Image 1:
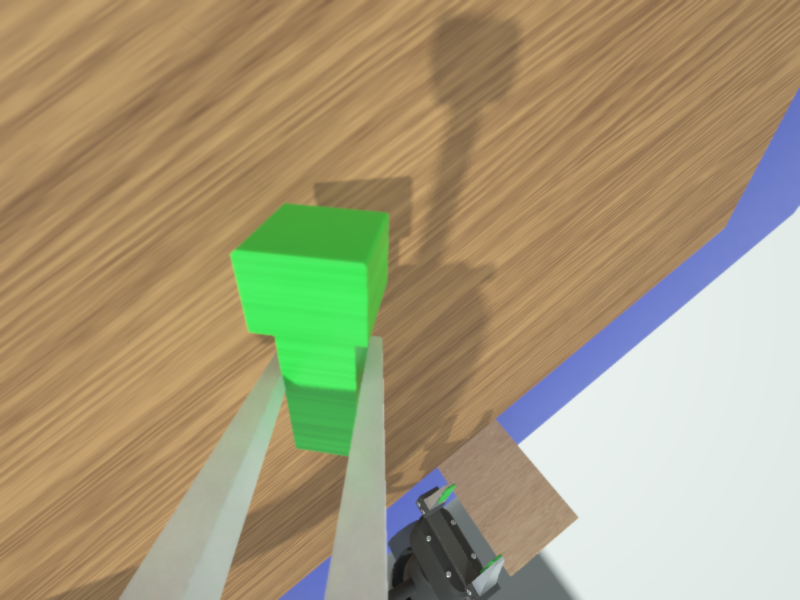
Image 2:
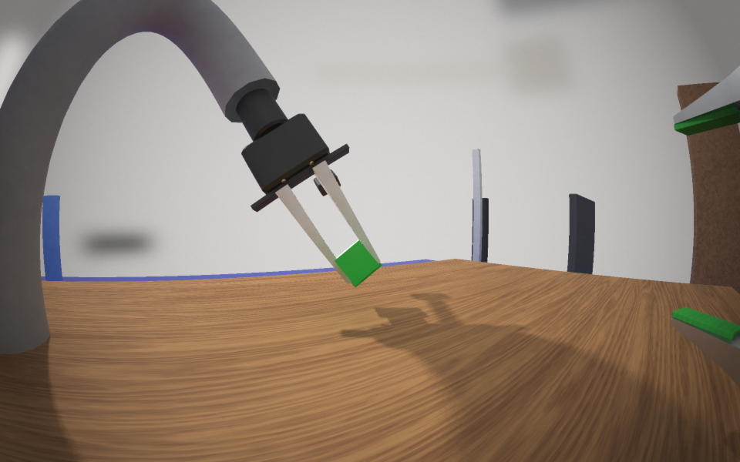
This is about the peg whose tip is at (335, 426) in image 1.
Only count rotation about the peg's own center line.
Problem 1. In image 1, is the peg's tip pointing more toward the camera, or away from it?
away
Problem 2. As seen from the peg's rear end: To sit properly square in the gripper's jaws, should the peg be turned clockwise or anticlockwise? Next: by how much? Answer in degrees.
anticlockwise, 6°
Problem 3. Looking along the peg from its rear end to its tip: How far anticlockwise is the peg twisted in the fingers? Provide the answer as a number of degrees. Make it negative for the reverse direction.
-6
